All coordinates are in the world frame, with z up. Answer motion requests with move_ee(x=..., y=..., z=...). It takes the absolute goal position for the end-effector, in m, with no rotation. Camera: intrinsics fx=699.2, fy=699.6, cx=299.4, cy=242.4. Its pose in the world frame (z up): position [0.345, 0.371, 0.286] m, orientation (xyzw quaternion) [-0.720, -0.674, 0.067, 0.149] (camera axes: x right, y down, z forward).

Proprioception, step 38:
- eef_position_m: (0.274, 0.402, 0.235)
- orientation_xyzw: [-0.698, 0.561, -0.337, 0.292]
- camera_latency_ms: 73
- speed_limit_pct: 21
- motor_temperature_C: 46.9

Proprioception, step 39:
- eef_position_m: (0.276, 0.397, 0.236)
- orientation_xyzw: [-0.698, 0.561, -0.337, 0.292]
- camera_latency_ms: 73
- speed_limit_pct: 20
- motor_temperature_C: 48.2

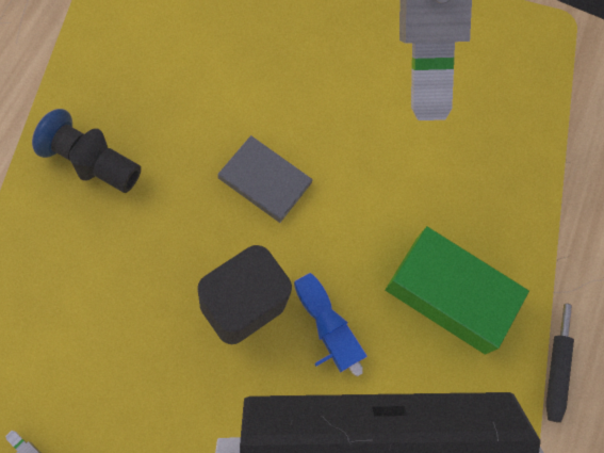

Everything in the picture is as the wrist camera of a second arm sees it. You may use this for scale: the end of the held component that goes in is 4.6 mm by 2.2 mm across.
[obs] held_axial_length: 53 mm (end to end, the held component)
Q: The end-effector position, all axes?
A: (0.276, 0.397, 0.236)

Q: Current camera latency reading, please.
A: 73 ms

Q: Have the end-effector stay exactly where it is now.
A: move_ee(x=0.276, y=0.397, z=0.236)

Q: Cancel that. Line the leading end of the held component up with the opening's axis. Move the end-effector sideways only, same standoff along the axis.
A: move_ee(x=0.274, y=0.395, z=0.234)
